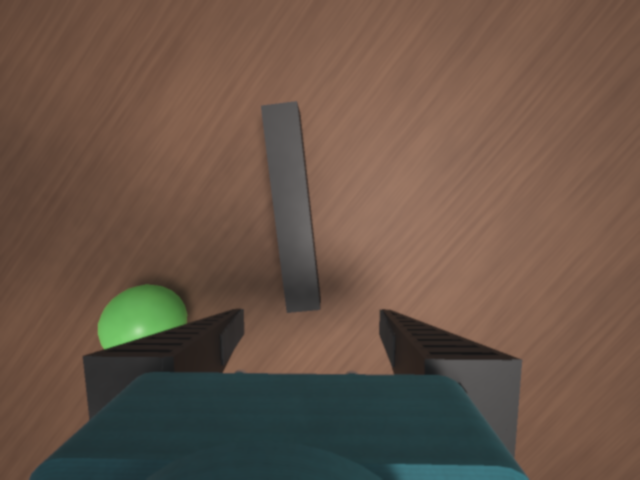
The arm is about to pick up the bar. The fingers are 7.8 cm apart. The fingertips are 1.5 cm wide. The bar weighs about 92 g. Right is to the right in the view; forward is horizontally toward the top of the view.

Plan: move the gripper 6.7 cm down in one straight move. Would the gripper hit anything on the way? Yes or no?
No

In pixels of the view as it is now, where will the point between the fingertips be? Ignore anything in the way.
(316, 289)

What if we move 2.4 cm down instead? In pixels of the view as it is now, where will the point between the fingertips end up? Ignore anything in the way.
(313, 307)

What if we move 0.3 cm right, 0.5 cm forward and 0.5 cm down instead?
(316, 310)

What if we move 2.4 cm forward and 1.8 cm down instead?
(312, 273)

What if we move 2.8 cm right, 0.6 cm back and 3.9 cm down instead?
(354, 309)
